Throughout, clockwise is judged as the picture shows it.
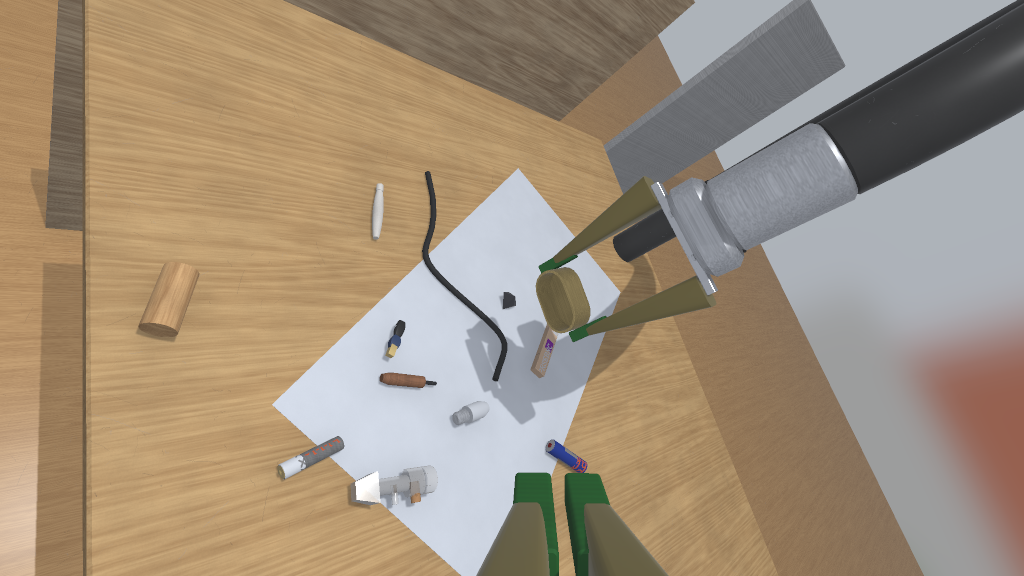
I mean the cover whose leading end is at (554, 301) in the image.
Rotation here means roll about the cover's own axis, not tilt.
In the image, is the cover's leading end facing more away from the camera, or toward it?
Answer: toward
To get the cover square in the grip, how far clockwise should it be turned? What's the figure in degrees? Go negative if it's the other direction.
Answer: -4
